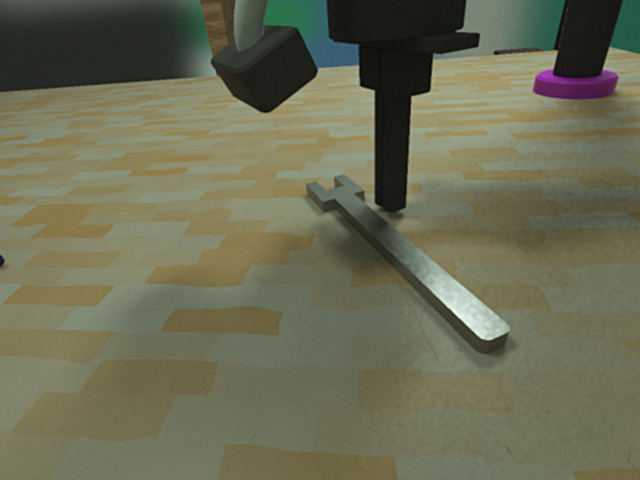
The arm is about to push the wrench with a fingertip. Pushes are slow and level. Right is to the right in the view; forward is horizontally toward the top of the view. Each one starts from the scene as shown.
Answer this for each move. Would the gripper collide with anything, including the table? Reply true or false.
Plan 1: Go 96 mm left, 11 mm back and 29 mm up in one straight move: true
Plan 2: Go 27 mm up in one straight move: false
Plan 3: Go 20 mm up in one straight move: false
